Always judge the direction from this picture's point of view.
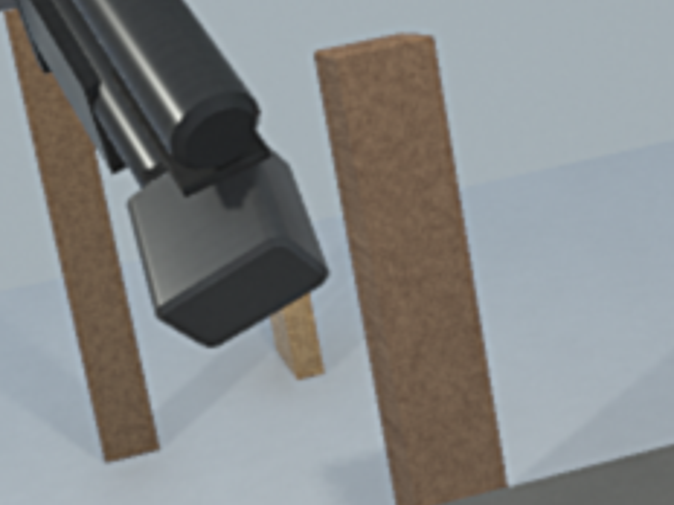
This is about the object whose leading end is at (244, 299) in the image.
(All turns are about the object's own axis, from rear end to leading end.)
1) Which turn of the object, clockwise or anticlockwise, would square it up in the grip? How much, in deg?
Clockwise, 26°
